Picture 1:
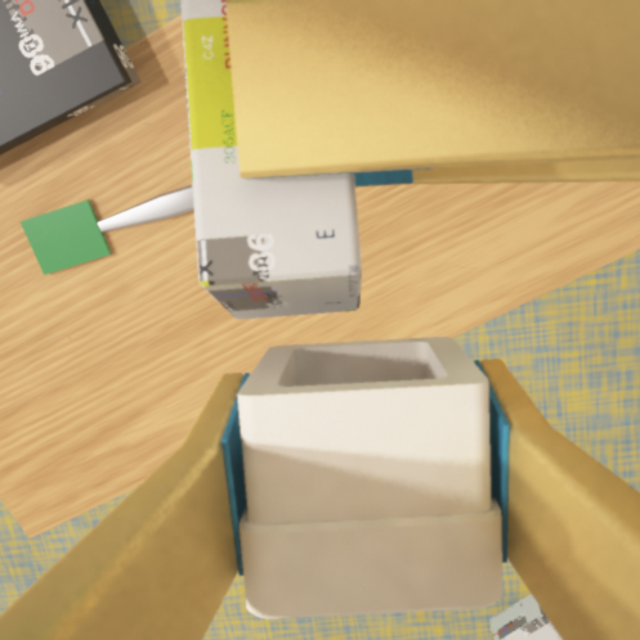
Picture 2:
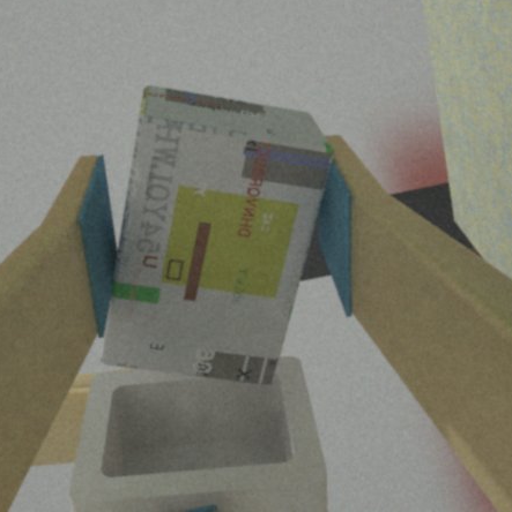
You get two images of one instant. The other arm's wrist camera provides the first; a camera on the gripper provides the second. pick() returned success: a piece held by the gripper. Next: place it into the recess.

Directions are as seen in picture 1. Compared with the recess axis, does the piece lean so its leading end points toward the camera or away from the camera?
toward
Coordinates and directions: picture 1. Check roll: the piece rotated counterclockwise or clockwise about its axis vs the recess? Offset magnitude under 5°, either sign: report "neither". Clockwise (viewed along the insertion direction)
neither
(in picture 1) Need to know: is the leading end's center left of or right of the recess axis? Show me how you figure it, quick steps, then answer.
Leading end at (289, 300), recess at (361, 361)
Gap along the axis ≈ 11.4 mm
Pushed straight in, it lands at (294, 366)
Its miss has a component of 67.0 px left
Scale that way ≈ 5.78 px/mm
Offset = 67.0 / 5.78 = 11.6 mm
Answer: left
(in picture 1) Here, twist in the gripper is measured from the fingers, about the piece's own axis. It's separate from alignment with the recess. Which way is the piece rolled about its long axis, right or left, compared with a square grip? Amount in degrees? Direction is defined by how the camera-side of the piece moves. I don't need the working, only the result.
1° right
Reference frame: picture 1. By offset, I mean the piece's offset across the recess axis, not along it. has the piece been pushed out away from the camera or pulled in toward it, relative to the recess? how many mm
pulled in toward the camera, 0.6 mm
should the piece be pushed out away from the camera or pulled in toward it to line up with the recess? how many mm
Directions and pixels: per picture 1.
pushed out away from the camera, 0.6 mm
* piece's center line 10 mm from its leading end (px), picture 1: (285, 242)
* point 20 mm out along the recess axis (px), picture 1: (354, 244)
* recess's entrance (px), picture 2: (197, 420)
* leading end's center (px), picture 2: (186, 341)
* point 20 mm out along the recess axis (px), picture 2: (188, 340)
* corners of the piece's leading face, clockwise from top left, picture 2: (112, 302), (257, 321), (270, 385), (102, 364)
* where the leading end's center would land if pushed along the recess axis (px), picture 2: (191, 384)
